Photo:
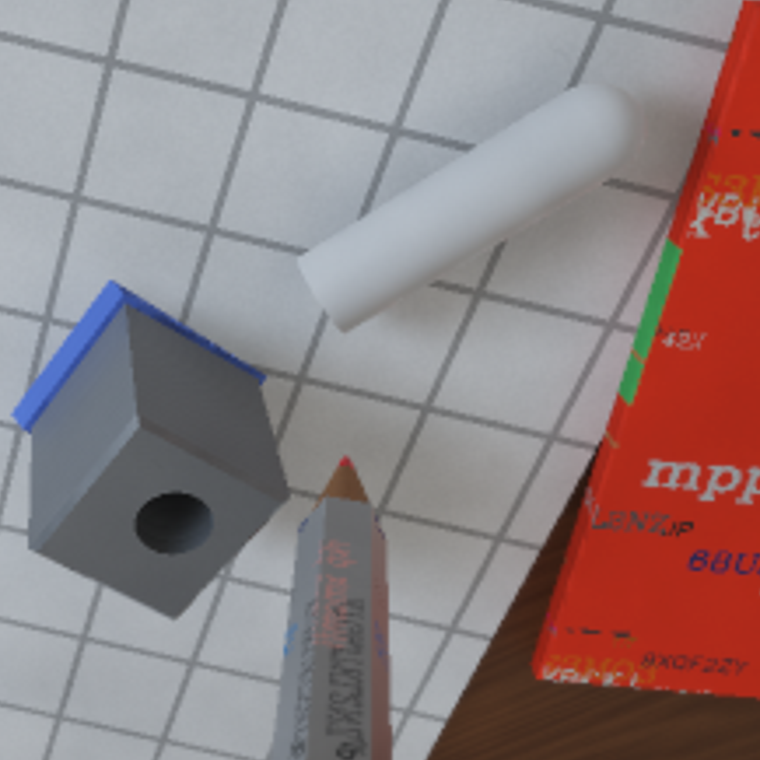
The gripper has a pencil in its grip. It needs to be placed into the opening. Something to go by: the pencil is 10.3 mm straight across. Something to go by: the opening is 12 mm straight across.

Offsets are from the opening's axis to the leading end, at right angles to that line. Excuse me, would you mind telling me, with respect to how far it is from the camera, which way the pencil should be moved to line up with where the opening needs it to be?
Farther from the camera
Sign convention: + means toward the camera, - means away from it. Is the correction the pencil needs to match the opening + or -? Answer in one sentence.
The correction is -.
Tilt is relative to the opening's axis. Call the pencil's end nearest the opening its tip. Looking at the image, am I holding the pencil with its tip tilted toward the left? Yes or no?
No
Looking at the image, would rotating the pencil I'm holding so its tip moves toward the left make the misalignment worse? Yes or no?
No
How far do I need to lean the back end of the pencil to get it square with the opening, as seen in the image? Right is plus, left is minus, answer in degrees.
10.5°
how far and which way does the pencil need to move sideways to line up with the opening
25.9 mm left
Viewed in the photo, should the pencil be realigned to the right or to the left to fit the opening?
Left
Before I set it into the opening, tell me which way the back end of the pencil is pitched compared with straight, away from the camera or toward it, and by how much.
Toward the camera by 14.2°
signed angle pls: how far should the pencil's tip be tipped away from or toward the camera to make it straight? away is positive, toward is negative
-14.2°
